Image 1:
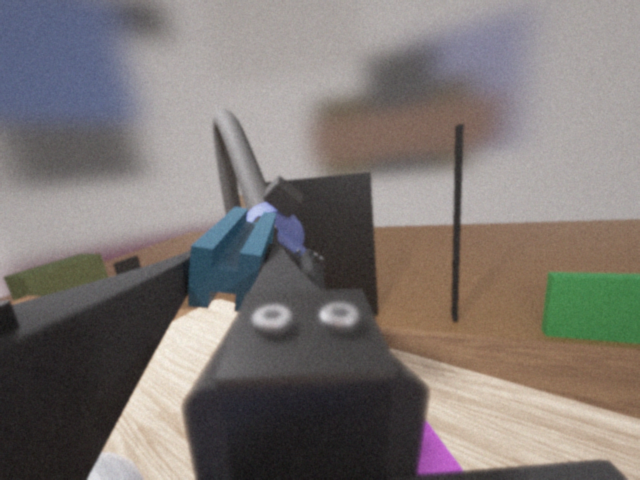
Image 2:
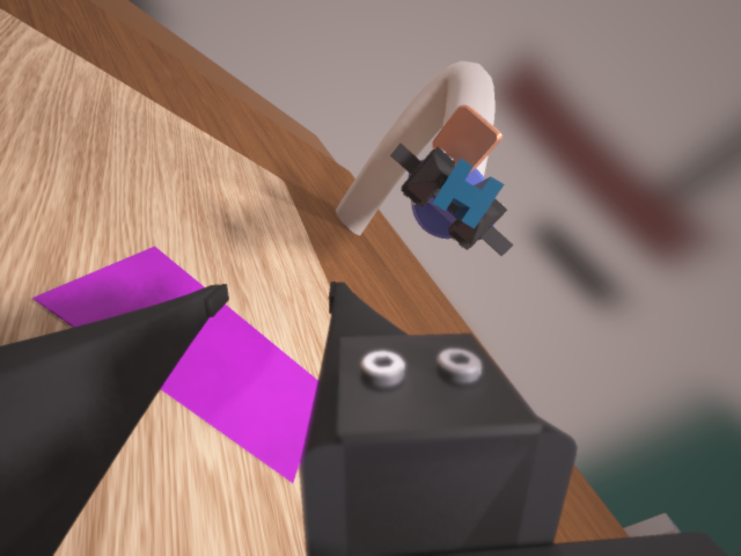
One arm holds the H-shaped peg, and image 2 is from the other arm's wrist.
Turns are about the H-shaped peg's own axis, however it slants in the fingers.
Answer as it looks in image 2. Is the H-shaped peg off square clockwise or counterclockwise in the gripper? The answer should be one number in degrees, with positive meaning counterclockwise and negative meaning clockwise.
10
